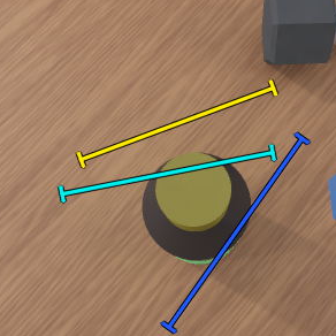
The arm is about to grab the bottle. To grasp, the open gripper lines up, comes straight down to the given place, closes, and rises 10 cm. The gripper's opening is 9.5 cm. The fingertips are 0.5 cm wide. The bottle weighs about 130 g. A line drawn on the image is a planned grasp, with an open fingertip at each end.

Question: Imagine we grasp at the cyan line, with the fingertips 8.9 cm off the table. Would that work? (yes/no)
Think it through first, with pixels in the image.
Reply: Open fingertips: [62, 194] and [272, 152]
Way in: clear.
The fingers overlap it by 2.8 cm from their tips.
They meet a corner or a slope.
That's too steep for friction to hold.
Answer: no
